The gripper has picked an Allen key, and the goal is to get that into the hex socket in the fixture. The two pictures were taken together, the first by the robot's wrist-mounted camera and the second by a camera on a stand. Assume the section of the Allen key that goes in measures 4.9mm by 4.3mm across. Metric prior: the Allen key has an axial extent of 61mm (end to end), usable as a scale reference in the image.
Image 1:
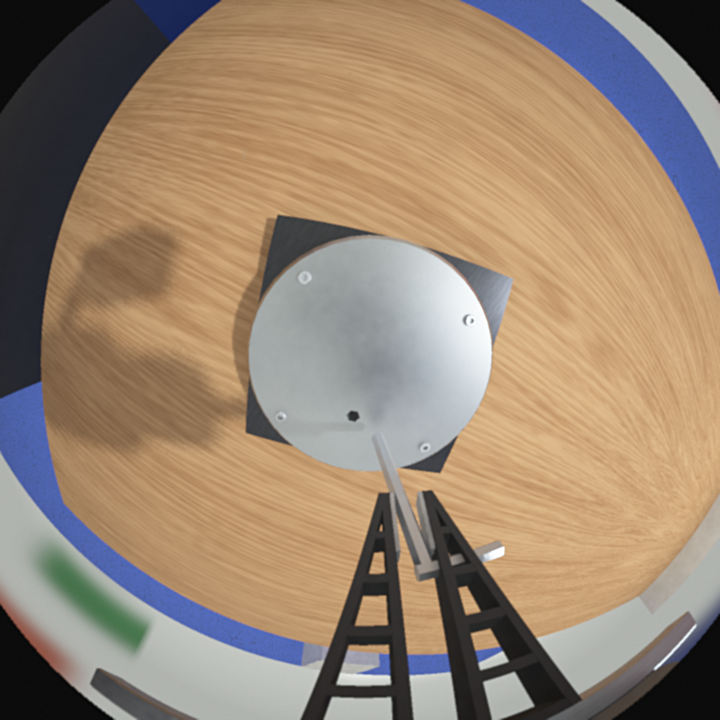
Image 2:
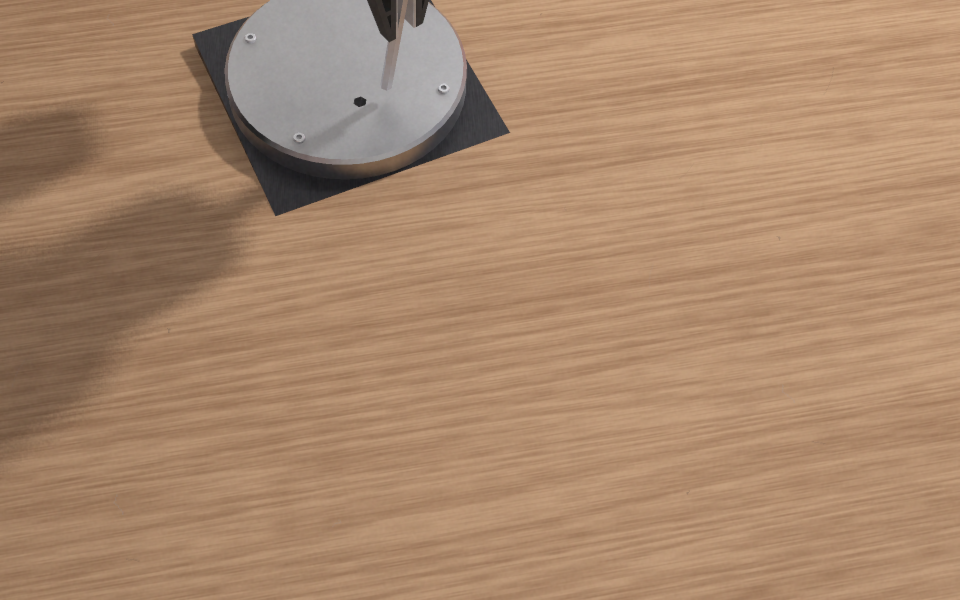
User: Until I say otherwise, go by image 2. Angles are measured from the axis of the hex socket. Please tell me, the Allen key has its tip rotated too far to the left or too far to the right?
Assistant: Too far to the left.
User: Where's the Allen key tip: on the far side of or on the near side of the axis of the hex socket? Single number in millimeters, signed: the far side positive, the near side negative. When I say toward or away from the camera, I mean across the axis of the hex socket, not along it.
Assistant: 1
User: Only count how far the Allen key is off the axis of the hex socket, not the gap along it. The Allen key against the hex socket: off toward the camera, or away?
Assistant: away
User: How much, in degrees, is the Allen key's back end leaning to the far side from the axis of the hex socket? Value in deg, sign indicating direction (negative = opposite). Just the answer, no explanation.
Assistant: 3
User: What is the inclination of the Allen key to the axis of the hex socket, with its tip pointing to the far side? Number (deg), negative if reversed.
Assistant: -3
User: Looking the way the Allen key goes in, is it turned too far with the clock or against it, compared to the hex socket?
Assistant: Against it
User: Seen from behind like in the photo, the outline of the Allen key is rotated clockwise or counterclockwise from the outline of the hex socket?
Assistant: counterclockwise
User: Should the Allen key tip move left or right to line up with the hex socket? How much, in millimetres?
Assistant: Left, 11 mm
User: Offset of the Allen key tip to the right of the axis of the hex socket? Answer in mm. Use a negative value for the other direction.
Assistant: 11
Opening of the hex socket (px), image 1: (353, 416)
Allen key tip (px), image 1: (377, 436)
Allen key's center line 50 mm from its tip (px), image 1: (416, 544)
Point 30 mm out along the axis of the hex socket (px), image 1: (350, 462)
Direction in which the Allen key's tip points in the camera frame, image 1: [-0.16, -0.33, 0.93]
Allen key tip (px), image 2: (385, 86)
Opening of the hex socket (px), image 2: (359, 101)
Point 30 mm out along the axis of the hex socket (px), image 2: (355, 52)
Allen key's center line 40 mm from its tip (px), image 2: (399, 13)
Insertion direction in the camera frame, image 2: [-0.04, 0.49, 0.87]
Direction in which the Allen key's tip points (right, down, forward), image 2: [-0.19, 0.54, 0.82]
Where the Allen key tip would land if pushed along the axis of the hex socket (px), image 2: (386, 98)
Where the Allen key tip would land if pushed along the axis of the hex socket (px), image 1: (376, 427)
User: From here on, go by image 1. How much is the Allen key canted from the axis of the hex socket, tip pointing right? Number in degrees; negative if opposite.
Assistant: -9
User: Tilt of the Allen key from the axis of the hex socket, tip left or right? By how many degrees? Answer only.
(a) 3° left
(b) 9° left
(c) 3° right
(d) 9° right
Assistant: b
